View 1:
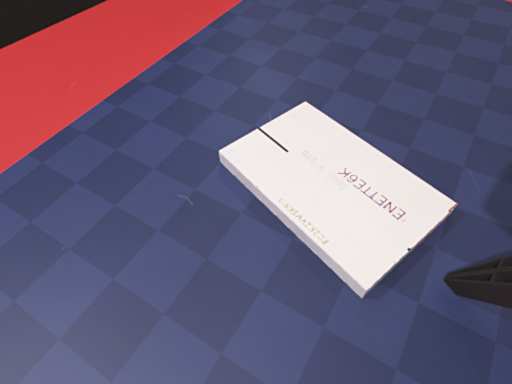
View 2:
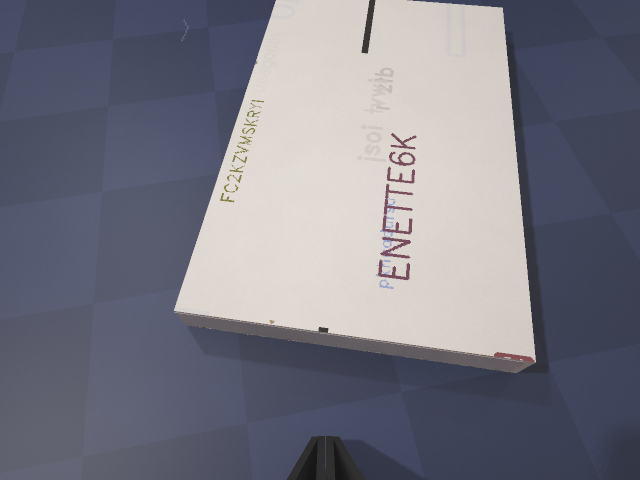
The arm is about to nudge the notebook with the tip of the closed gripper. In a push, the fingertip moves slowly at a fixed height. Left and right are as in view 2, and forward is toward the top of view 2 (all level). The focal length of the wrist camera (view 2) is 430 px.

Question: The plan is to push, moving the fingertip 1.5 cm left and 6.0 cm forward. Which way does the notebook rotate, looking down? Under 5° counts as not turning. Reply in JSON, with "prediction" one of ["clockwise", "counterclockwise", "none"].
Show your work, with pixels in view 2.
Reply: The push goes from [325, 460] to [272, 229].
In view 2, it goes mostly up.
The center of mass is at [371, 139].
The push's line passes left of the center of mass.
Pushing up, left of the center of mass, turns it clockwise.
Answer: {"prediction": "clockwise"}
